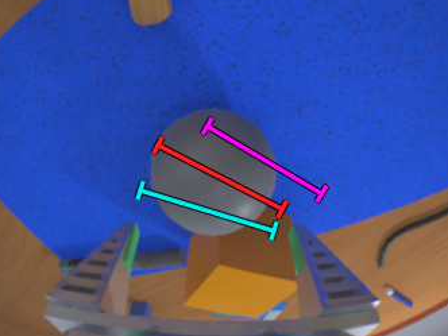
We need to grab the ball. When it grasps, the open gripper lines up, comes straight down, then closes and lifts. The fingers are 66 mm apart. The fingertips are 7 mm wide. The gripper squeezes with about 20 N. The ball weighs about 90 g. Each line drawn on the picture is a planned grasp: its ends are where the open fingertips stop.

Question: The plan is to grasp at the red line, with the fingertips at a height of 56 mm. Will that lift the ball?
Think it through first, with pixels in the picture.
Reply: Open fingertips: (157, 145) and (282, 209)
Way in: clear.
The fingers overlap it by 8 mm from their tips.
They meet a corner or a slope.
That's too steep for friction to hold.
Answer: No
